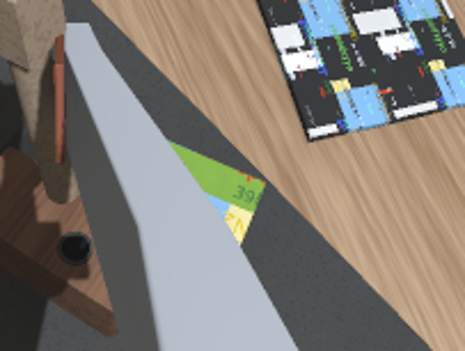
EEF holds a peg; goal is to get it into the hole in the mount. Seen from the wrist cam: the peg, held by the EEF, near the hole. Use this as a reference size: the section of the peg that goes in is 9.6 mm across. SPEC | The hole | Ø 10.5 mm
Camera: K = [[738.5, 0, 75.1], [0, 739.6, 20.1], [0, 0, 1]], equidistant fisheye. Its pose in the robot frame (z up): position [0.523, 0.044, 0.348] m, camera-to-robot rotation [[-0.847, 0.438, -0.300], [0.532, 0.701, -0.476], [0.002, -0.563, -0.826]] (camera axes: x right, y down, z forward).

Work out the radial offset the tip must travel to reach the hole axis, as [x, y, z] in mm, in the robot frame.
[-6.2, -3.2, 0.0]
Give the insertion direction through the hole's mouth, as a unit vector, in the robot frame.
[0.00, 0.00, -1.00]
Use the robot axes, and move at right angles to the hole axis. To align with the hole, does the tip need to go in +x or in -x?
-x
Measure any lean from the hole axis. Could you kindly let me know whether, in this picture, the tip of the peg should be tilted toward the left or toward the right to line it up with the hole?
The tip should be tilted toward the left.
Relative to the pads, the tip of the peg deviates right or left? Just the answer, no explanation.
right
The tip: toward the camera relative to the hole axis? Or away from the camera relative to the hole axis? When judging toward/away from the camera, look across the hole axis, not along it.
toward
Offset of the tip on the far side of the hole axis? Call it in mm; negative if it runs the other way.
-6
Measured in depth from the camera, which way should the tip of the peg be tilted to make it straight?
Away from the camera
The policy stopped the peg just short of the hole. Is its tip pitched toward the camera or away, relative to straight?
Its tip is pitched toward the camera.
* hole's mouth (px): (75, 247)
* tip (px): (62, 188)
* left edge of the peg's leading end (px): (45, 190)
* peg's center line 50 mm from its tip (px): (34, 78)
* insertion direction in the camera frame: [0.00, 0.56, 0.83]
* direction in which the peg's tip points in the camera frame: [0.11, 0.67, 0.73]
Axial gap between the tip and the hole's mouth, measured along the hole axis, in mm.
Hard to tell from this far: probably 60 to 89 mm. A closer look would help.
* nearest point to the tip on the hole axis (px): (75, 169)
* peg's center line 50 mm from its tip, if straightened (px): (59, 105)
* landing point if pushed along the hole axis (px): (65, 262)
